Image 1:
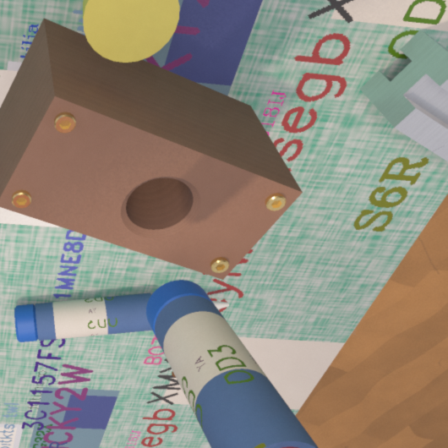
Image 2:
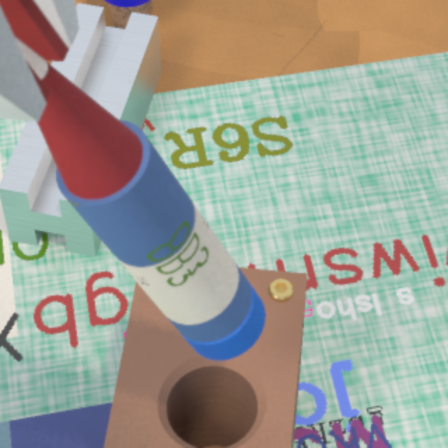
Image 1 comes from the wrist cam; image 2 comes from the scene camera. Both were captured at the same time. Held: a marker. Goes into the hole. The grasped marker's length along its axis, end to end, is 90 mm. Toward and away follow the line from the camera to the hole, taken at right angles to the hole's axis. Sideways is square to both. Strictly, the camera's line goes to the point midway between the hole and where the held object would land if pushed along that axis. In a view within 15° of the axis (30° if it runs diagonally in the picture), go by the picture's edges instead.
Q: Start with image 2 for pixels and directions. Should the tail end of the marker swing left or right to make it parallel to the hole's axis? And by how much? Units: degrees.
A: Right, 19°
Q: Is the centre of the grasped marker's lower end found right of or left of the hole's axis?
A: Right
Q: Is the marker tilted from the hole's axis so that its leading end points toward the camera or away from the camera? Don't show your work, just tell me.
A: Away
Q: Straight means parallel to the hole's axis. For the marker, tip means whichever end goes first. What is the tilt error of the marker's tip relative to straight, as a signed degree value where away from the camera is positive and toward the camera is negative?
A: +3°
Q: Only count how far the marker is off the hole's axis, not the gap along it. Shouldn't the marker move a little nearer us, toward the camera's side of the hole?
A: No
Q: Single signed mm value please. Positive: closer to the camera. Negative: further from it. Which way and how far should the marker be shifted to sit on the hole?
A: -1.7
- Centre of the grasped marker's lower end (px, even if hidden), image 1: [176, 306]
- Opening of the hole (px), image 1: [160, 208]
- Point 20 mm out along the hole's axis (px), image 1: [175, 257]
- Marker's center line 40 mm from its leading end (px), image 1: [238, 409]
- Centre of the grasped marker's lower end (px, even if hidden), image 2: [227, 324]
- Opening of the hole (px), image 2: [212, 402]
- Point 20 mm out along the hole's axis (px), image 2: [210, 355]
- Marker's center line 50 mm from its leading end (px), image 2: [123, 188]
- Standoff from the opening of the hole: 34.6 mm
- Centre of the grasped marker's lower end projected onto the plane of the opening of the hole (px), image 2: [228, 409]
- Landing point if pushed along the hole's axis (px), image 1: [150, 216]
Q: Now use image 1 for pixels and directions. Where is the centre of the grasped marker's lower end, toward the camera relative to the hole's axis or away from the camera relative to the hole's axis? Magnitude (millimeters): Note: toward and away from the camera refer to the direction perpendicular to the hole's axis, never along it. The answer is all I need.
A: Away, 1.8 mm
